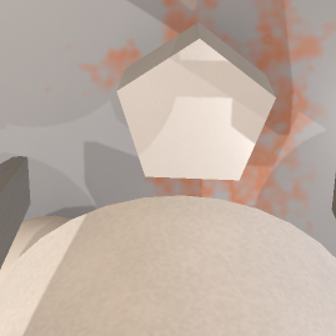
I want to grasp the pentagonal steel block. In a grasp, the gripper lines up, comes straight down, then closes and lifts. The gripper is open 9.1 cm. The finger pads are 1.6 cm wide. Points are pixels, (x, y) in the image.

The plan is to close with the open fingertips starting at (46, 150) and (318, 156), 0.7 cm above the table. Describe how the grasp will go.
It's held firmly, and lifts cleanly.
